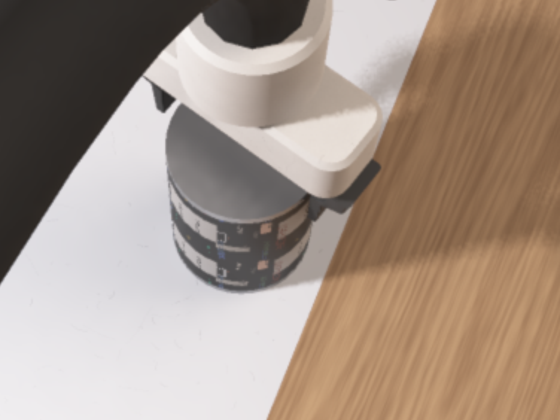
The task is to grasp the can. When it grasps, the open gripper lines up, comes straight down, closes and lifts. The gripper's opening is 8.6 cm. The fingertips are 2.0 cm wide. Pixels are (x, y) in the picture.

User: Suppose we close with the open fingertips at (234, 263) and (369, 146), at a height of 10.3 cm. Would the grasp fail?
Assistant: Yes
